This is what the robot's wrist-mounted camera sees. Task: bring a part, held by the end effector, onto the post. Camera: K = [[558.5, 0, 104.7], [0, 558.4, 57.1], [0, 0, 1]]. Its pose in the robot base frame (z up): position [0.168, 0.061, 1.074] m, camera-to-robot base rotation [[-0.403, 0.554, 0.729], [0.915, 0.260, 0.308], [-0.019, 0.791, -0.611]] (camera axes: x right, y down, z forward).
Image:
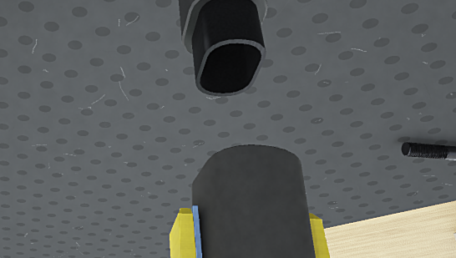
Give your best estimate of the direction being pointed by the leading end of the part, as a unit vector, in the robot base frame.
[-0.03, 0.05, -1.00]
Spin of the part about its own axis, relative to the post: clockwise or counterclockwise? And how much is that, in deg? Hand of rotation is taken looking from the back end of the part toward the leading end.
6° clockwise
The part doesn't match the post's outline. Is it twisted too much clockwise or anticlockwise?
clockwise
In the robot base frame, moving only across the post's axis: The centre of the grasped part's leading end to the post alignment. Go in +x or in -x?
+x
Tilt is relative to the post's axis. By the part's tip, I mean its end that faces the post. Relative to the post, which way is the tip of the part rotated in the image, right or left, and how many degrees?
Right, 3 degrees
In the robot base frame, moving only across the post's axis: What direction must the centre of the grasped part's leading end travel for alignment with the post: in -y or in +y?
+y
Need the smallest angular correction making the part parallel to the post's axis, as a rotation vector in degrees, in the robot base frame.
[-3, -1, 0]
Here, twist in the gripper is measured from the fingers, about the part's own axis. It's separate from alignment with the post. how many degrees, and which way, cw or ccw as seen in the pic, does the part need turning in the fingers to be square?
6° ccw
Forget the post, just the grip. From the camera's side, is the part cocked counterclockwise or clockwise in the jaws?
clockwise
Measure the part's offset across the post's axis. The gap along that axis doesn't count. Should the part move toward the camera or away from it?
away
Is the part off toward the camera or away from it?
toward
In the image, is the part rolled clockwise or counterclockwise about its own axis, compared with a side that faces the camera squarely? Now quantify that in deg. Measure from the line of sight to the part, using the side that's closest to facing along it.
22° clockwise
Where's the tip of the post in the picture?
[229, 69]
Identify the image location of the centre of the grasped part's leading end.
[243, 176]
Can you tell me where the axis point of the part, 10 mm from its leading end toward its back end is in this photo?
[247, 219]
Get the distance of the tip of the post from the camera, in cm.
15.0 cm
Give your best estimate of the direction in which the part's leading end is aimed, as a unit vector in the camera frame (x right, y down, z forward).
[0.07, -0.79, 0.61]
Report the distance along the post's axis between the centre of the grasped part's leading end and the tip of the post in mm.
32 mm
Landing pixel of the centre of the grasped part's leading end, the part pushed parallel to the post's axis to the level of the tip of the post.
[227, 60]
